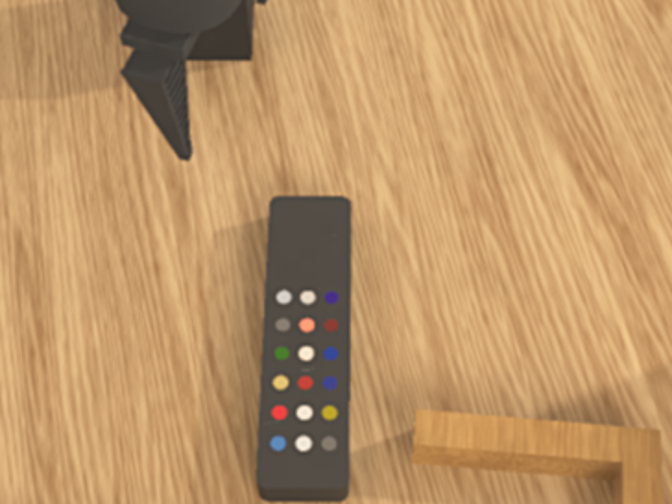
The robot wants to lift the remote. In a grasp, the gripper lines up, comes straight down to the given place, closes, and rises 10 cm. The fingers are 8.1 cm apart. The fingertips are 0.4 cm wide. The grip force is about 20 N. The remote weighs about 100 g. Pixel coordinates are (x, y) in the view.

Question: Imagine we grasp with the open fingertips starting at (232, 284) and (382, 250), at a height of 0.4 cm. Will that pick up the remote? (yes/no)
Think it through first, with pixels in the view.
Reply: Way in: clear.
The fingers overlap it by 1.3 cm from their tips.
Width at the pads: 4.5 cm
Once gripped, the pads press on it about 15° from head-on.
Weight: about 100 g
Center of mass: (307, 340), 4.7 cm horizontally from the middle of where it's gripped
The pads can hold that.
Answer: yes
